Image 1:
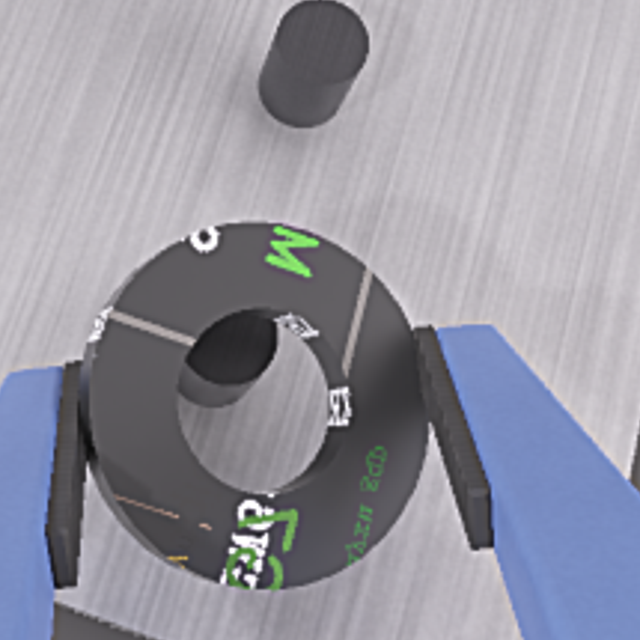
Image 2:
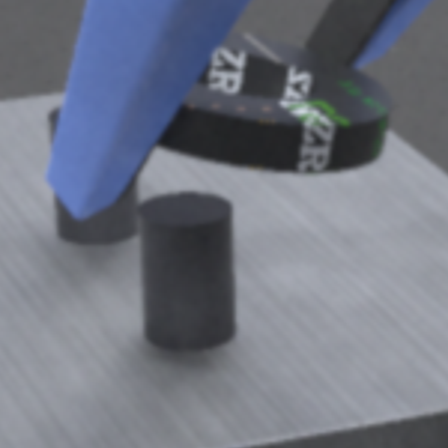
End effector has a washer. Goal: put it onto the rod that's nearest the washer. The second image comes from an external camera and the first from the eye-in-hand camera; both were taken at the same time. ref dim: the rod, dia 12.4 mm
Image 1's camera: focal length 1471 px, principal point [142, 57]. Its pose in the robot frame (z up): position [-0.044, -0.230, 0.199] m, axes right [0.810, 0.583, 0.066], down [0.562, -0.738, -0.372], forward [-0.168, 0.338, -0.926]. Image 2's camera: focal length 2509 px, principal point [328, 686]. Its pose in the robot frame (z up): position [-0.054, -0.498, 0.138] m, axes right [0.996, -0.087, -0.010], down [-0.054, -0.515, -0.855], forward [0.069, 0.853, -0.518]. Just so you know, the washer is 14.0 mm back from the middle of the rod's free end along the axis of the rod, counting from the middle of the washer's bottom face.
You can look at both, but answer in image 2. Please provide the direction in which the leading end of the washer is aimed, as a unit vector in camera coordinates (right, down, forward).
[-0.19, 0.86, 0.47]
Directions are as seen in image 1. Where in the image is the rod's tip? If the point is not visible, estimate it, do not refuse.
[227, 334]
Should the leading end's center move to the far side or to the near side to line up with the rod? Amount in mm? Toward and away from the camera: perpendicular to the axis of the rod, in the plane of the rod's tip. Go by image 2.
Far side, 8.0 mm
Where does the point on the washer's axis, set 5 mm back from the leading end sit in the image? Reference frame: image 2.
[239, 81]
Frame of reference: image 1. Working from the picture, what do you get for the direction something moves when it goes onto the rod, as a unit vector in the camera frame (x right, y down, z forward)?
[-0.07, 0.37, 0.93]
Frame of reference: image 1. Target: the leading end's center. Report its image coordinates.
[246, 402]
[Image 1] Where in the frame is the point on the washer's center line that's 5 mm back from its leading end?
[261, 400]
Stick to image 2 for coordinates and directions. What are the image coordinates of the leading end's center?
[232, 121]
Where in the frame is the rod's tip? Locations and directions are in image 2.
[185, 208]
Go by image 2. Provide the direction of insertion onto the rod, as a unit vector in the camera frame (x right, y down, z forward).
[0.01, 0.86, 0.52]
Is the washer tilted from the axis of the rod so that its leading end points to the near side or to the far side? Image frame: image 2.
Near side
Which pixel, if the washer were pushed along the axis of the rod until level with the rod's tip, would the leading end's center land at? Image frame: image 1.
[231, 421]
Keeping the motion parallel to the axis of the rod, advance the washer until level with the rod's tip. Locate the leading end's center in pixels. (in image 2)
[236, 229]
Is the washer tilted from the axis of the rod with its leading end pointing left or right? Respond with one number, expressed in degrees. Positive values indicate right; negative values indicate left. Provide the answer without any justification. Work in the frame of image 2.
-12
